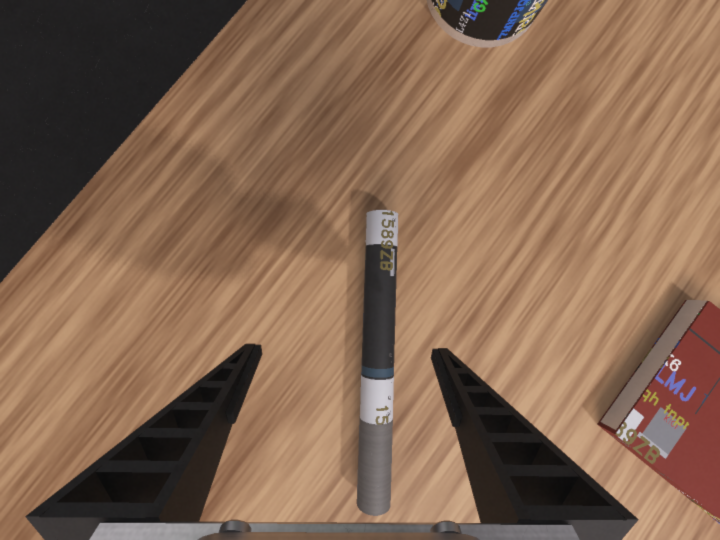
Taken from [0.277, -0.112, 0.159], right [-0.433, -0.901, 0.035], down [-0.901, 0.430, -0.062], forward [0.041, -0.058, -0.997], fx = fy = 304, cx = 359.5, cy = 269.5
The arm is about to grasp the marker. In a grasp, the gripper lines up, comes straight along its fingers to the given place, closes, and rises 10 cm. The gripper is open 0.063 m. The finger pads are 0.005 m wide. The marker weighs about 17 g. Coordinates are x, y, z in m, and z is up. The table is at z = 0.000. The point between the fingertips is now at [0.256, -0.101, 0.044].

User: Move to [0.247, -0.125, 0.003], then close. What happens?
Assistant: It's held firmly, and lifts cleanly.

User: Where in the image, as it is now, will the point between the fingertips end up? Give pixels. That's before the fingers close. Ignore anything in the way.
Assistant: [396, 330]

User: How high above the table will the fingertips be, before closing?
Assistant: 0.003 m

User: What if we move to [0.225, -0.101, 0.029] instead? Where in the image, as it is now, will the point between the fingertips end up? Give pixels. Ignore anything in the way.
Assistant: [380, 412]

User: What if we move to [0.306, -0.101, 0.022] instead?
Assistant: [300, 241]

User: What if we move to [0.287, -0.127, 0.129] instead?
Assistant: [439, 140]

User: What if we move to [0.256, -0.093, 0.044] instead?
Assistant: [327, 360]

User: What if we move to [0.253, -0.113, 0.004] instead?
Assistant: [371, 330]

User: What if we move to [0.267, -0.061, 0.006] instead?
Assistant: [264, 350]
